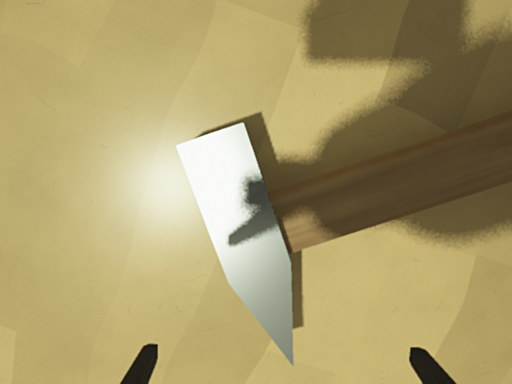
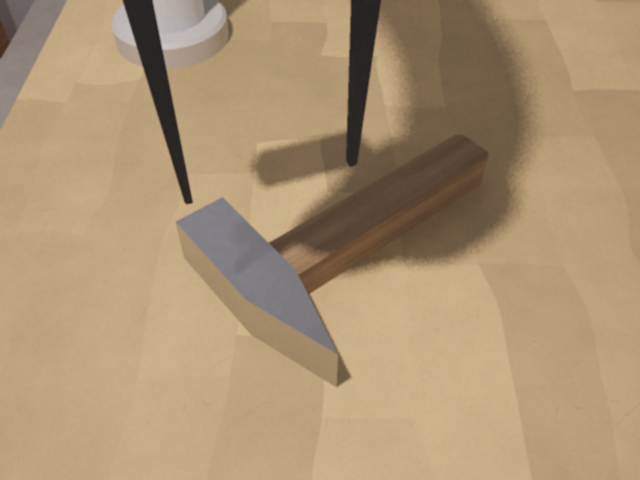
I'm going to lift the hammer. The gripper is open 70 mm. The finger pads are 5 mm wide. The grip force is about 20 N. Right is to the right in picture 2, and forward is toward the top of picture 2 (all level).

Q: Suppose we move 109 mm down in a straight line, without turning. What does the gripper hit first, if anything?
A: The table
